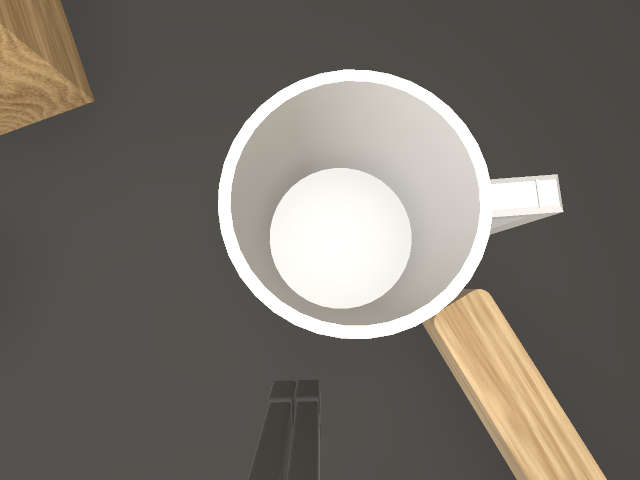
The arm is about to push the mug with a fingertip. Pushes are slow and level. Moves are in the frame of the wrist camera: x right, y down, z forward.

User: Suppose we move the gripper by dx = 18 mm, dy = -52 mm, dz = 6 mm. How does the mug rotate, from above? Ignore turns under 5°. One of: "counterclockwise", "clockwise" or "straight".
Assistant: straight

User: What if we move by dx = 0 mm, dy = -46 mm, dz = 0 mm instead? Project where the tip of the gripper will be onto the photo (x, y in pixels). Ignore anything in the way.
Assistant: [296, 282]
